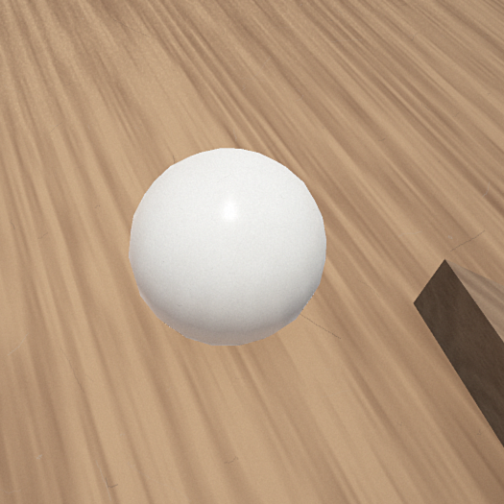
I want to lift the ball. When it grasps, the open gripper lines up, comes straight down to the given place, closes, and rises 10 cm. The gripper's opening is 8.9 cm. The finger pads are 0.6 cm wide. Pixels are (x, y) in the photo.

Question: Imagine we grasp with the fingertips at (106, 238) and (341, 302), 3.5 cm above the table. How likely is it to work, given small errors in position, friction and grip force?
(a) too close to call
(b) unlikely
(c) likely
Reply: c
